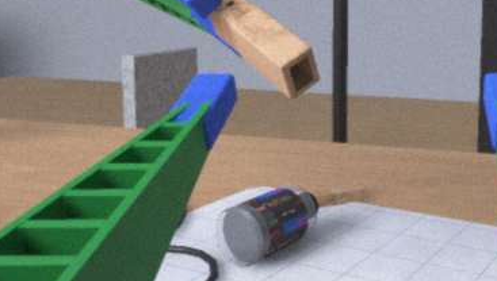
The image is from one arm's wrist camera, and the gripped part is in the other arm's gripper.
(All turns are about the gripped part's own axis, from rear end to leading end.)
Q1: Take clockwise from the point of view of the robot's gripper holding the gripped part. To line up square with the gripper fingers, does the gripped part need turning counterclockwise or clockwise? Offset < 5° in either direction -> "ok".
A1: clockwise
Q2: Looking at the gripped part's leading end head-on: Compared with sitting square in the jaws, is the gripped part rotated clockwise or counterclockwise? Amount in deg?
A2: 17° clockwise
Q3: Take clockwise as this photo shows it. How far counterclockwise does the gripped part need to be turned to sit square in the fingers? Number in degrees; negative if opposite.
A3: 17
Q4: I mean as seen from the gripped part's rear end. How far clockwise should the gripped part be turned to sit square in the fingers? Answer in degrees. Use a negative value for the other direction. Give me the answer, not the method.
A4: 17
